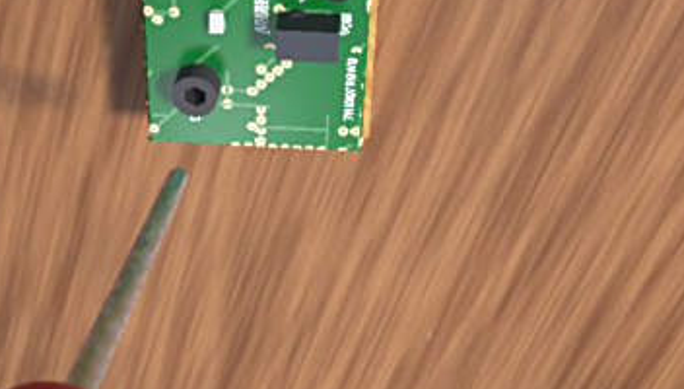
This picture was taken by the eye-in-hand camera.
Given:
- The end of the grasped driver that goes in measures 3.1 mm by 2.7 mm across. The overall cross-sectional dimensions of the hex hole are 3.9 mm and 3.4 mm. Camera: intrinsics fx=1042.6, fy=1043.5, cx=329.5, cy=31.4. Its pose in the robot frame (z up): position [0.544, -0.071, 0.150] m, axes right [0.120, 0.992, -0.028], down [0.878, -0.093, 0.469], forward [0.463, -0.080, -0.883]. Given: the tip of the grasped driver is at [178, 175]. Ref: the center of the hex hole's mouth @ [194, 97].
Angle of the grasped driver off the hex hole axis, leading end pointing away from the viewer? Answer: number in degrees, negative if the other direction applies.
18

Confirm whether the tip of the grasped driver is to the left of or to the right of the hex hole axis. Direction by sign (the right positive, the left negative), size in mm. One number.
0.8

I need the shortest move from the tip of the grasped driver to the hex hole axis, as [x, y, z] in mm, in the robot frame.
[-3.0, 0.5, 0.0]

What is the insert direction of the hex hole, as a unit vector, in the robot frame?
[0.00, 0.00, -1.00]

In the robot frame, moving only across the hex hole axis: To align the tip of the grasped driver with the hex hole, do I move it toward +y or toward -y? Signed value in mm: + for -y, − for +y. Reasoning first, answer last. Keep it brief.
Move to the right ≈ -0.8 mm, along [0.39, 0.92, 0.00]
Move away from the viewer ≈ -3.0 mm, along [0.92, -0.39, 0.00]
y: -0.8 × 0.92 + -3.0 × -0.39 = 0.4 mm
=> -0.4

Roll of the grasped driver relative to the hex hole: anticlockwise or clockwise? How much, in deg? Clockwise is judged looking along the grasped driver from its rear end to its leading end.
Unclear from this view: probably between 21° clockwise and 8° anticlockwise. I'd look again from closer, or from another side.

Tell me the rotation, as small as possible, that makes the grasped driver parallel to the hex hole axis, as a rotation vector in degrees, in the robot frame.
[4, 18, 0]

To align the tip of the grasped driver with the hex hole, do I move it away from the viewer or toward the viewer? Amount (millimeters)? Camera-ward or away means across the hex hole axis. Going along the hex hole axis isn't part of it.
Toward, 3.0 mm

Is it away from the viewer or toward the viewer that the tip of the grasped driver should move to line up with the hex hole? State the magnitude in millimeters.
Toward, 3.0 mm

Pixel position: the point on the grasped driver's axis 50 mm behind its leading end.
[110, 321]

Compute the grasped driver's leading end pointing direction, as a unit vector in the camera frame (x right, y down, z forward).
[0.00, -0.17, 0.98]

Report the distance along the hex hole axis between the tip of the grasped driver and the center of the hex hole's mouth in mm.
18.0 mm

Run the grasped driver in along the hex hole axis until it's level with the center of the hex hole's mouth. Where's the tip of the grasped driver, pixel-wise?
[195, 112]
